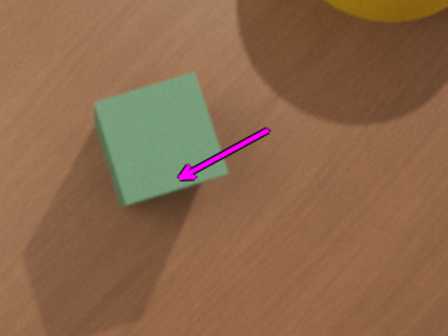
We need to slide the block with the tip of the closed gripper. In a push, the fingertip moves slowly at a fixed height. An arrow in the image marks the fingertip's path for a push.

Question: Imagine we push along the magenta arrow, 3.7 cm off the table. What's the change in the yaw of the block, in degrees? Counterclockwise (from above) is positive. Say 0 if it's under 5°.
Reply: -26
